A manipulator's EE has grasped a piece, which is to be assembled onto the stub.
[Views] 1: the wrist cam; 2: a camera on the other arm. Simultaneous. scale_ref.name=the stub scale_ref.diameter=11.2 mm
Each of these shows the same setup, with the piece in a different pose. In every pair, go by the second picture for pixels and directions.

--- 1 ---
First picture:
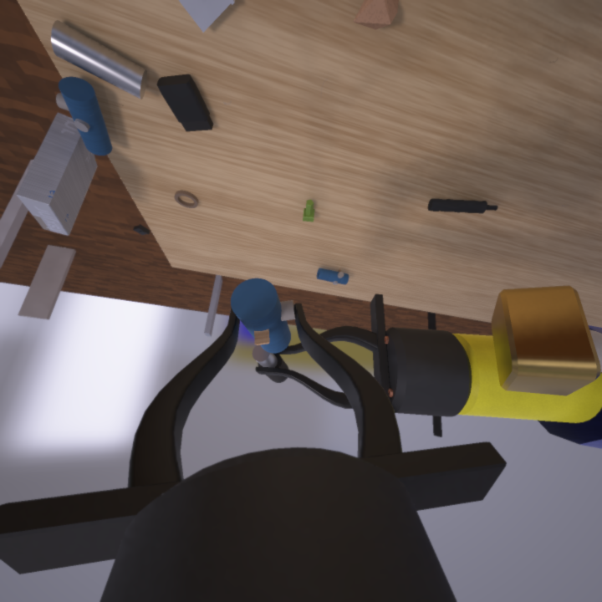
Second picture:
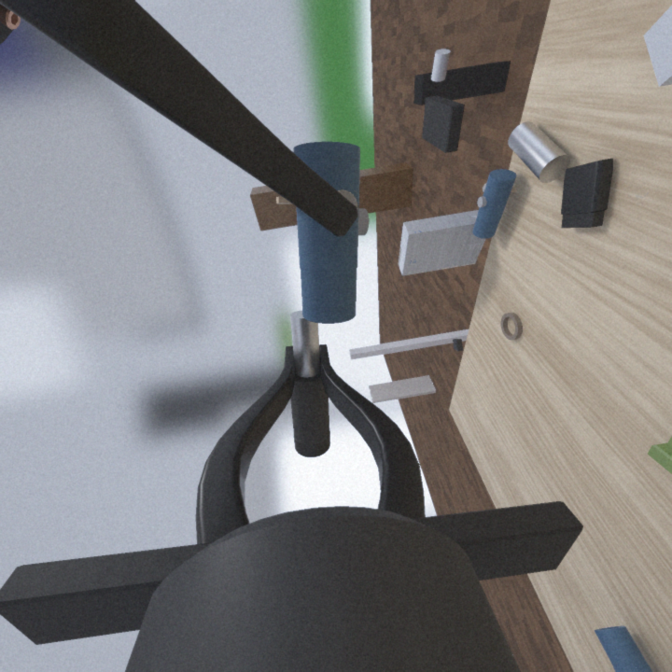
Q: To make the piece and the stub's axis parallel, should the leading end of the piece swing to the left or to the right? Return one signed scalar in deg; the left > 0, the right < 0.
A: -1
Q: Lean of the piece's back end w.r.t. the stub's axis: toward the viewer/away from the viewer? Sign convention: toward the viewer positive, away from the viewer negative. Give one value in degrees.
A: 0
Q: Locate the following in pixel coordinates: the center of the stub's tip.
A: [304, 314]
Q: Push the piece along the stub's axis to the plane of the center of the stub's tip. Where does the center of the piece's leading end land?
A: [329, 318]
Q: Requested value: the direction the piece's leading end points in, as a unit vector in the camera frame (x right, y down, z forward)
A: [0.01, 0.93, 0.38]

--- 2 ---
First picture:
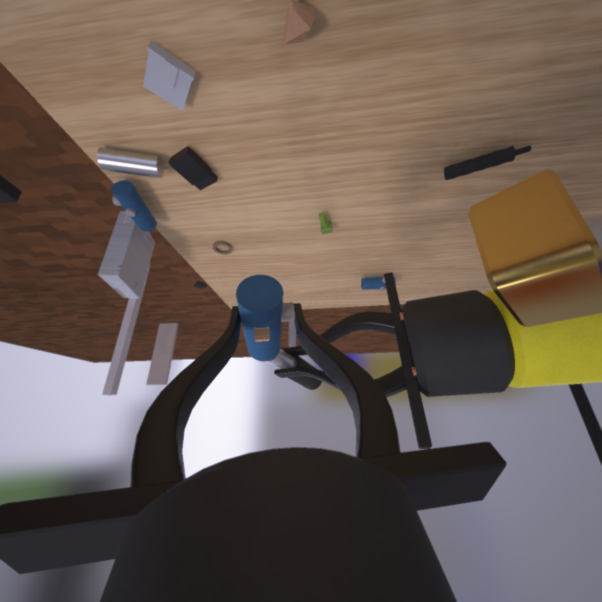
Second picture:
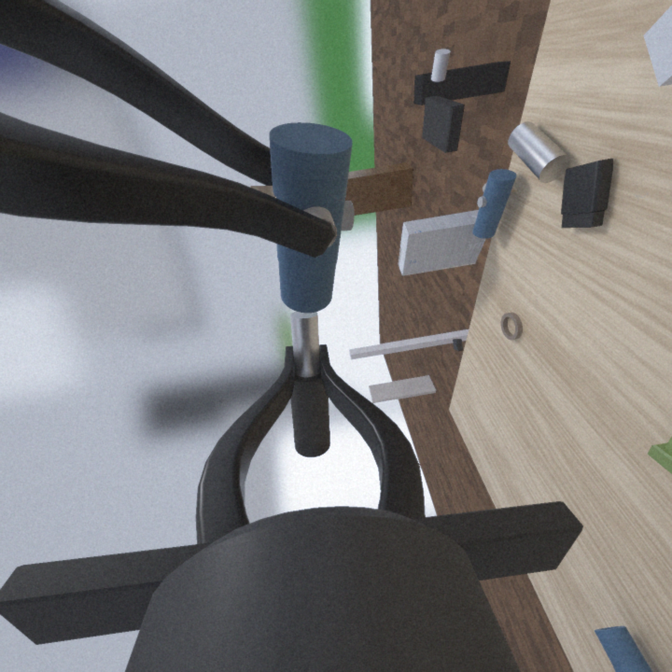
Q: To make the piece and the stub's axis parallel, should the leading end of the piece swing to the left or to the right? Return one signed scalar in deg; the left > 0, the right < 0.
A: -4
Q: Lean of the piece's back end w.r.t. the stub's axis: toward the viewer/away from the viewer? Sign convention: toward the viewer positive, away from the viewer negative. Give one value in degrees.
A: 30
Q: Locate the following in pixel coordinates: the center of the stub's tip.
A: [304, 314]
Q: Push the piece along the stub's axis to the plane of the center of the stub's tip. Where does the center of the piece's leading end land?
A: [307, 314]
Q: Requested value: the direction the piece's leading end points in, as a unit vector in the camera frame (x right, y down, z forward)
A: [-0.10, 0.62, 0.78]

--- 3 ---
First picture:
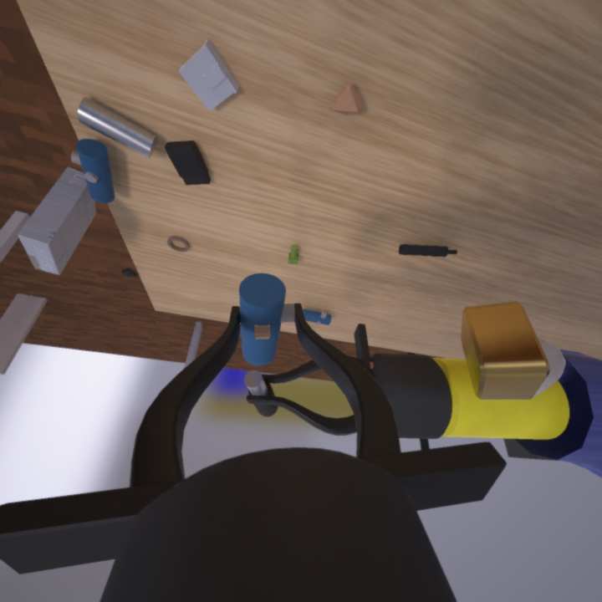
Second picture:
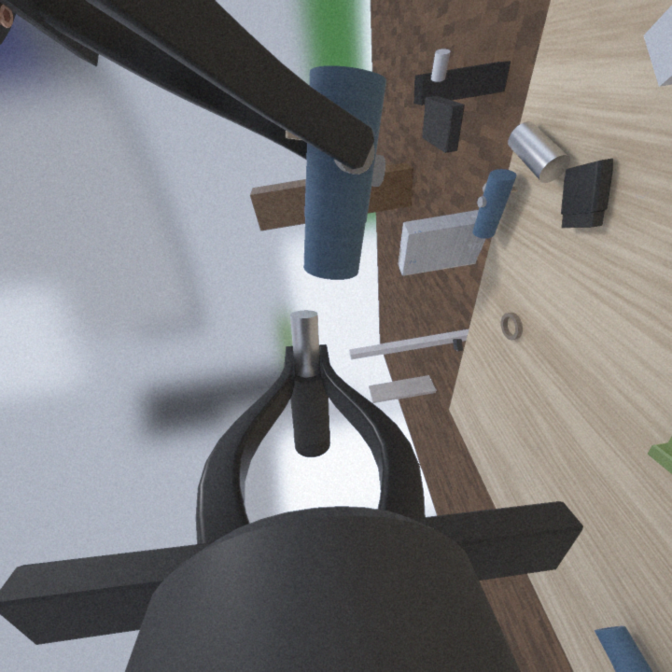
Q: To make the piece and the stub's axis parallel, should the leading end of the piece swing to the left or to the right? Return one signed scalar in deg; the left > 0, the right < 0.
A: -6
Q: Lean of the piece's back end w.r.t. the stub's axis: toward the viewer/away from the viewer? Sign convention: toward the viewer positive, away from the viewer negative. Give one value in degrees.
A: 10
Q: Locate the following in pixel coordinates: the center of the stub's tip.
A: [304, 314]
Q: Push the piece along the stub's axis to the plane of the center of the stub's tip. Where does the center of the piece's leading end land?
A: [332, 317]
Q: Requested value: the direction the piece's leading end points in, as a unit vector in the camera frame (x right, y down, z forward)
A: [-0.09, 0.85, 0.52]

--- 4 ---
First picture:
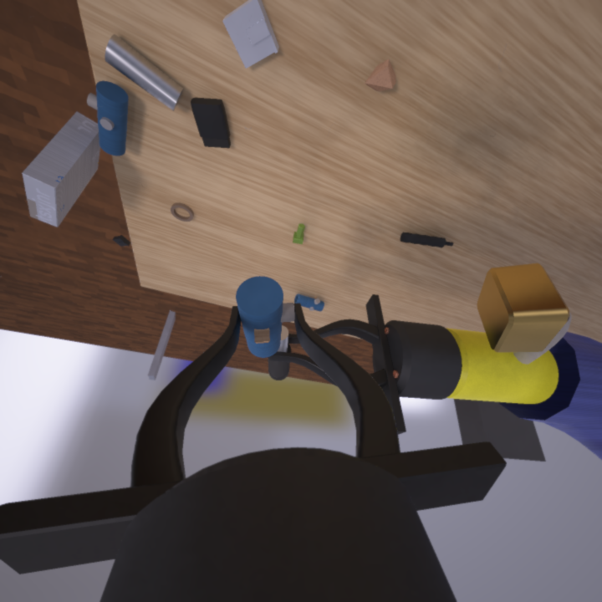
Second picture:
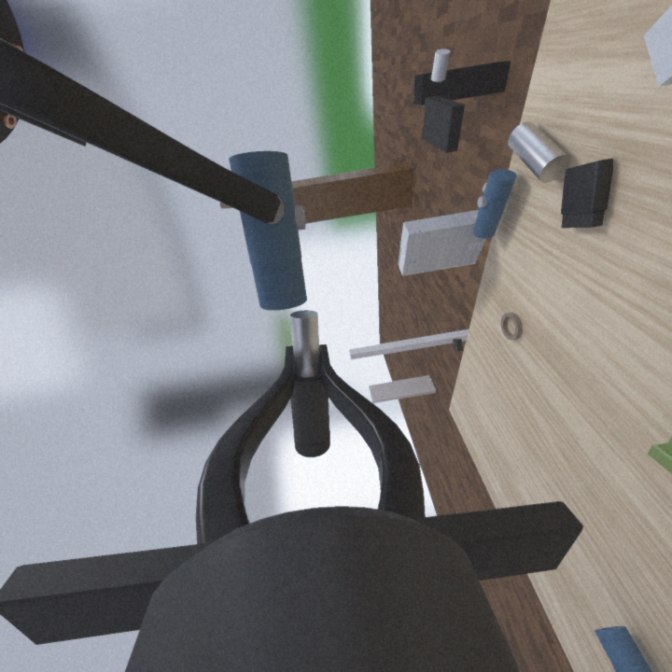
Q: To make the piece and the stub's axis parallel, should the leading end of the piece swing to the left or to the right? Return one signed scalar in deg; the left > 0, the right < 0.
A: 4
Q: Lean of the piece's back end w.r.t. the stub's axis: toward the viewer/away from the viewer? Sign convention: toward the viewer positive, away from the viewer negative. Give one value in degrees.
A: 0
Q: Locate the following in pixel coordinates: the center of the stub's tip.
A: [304, 314]
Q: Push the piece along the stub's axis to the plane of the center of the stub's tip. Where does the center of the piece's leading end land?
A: [284, 308]
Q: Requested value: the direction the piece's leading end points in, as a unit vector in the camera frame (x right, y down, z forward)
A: [0.10, 0.92, 0.39]

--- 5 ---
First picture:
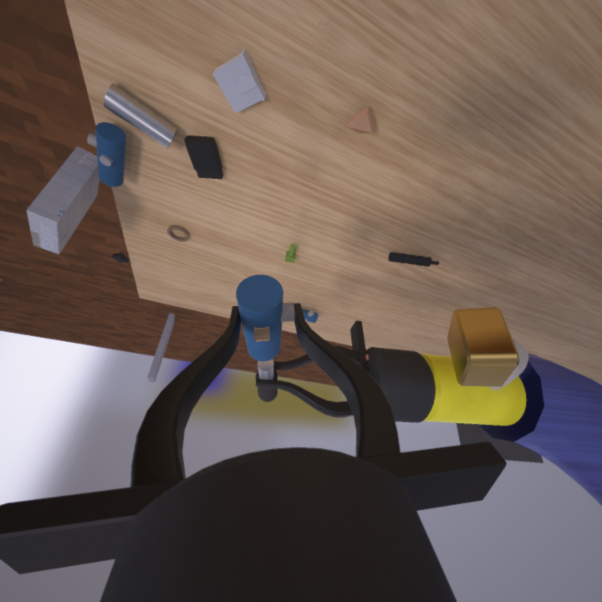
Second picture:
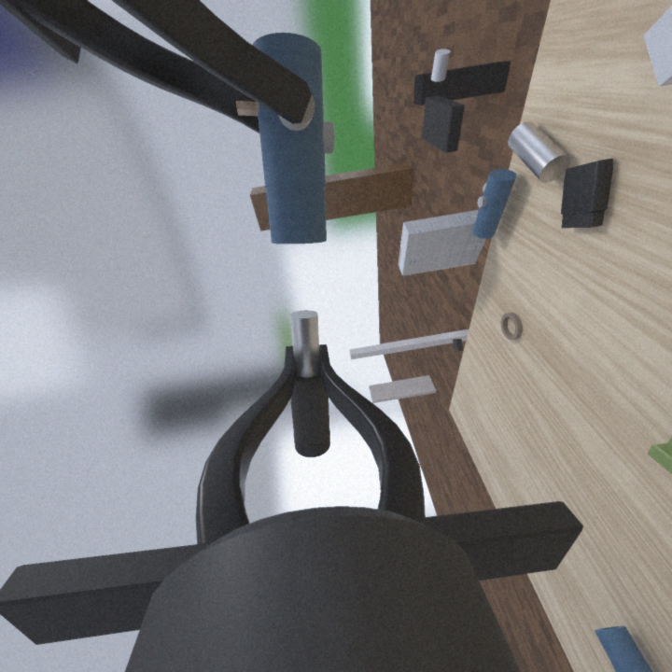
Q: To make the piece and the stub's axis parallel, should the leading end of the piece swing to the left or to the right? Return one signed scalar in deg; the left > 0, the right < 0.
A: 0
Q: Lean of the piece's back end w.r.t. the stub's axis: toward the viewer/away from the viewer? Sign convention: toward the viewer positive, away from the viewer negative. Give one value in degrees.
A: 0
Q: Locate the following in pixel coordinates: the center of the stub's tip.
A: [304, 314]
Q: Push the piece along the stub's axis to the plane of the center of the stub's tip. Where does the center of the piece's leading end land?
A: [304, 314]
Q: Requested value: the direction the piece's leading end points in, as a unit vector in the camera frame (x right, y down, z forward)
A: [0.02, 0.93, 0.38]
